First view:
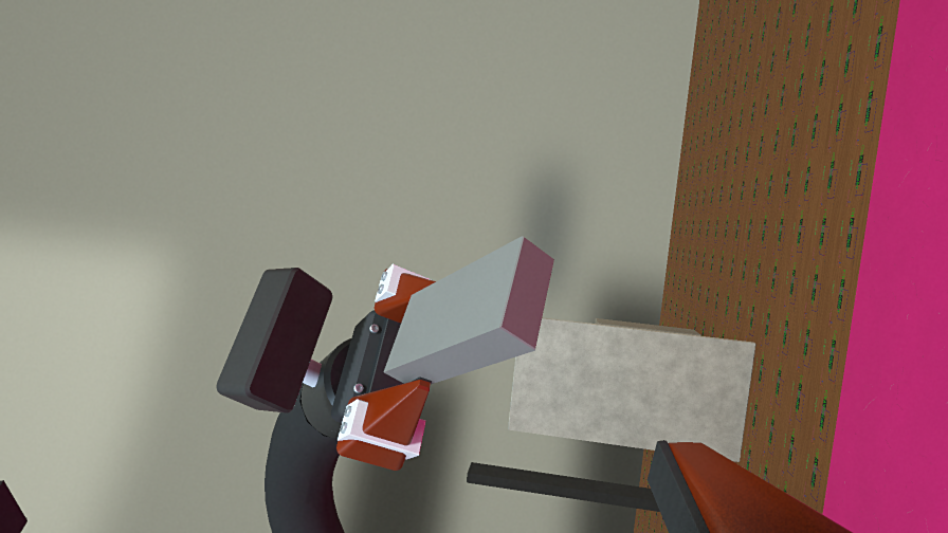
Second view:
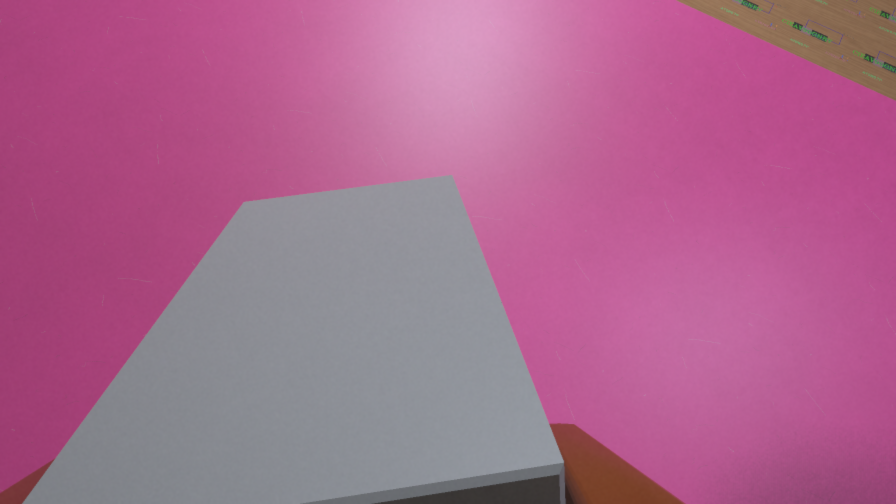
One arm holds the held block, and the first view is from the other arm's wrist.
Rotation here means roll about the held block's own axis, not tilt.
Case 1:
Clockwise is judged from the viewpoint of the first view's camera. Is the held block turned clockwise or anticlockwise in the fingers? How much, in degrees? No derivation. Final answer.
Clockwise, 6°
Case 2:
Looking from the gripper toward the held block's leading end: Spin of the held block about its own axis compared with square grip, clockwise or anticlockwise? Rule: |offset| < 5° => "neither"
Anticlockwise
